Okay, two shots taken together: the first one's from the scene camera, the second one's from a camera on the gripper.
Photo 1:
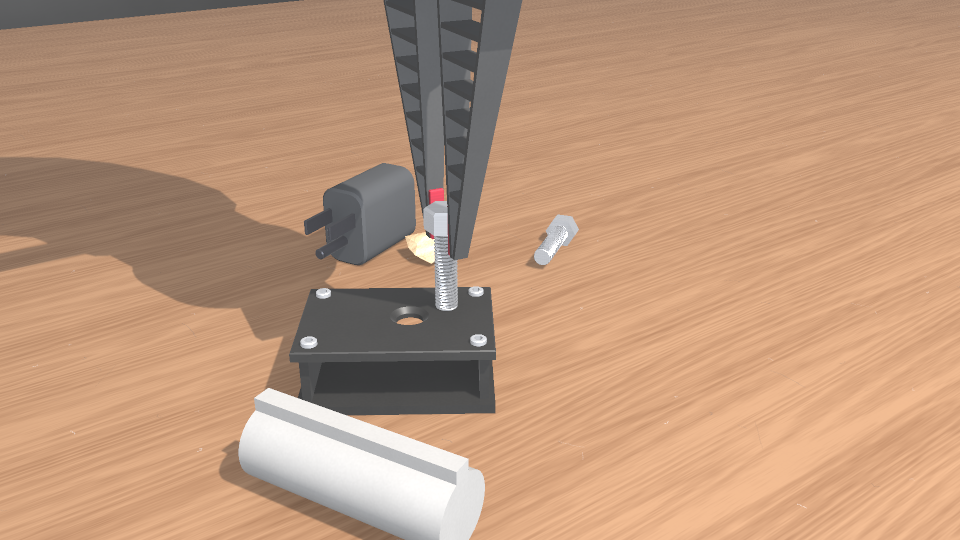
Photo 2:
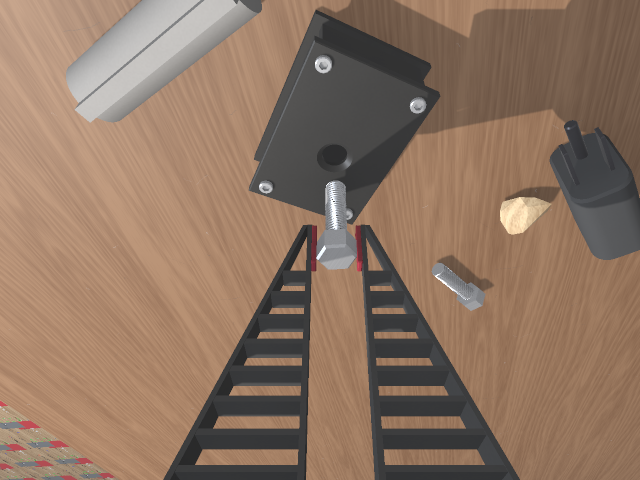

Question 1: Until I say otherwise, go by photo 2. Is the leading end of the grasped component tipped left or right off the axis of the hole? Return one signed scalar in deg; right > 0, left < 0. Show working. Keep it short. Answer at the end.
Leading end at (335, 187)
30 mm back along its center line: (336, 243)
If it were straight, that would be at (336, 243)
The difference has a component of 0.0 px left
At about 2.86 px/mm, that's 0.0 / 2.86 = 0.0 mm
Its back end leans asin(0.0 / 30) = 0° that way
So: 0
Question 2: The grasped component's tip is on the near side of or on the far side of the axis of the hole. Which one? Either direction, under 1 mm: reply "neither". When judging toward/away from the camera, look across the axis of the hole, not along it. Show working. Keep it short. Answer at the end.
Photo 2: leading end at (335, 187), hole at (334, 157)
Photo 1: leading end at (446, 306), hole at (409, 315)
Let g be the gap along the axis, d the offset away from photo 2's camera, and s the offset to the right in photo 2
s ≈ 0.1 mm
In photo 2 it looks 11.5 mm out along the axis: 0.59 g + 0.8 d = 11.5
In photo 1 it looks 2.7 mm out along the axis: 0.88 g + 0.18 d + 0.44 s = 2.7
Solving: g = 0.1 mm, d = 14.3 mm
So: far side
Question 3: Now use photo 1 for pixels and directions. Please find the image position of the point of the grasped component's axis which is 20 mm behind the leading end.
(445, 254)
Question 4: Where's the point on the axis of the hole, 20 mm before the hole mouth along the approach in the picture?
(407, 262)
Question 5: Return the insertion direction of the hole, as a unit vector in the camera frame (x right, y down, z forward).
[0.00, 0.90, 0.43]
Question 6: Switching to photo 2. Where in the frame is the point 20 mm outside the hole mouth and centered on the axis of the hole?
(335, 193)
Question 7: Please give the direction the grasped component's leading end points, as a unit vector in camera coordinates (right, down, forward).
[0.00, -0.73, 0.68]
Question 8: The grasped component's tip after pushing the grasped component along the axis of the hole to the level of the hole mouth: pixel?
(335, 187)
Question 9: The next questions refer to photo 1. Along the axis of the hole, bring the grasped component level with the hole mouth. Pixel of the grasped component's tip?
(446, 306)
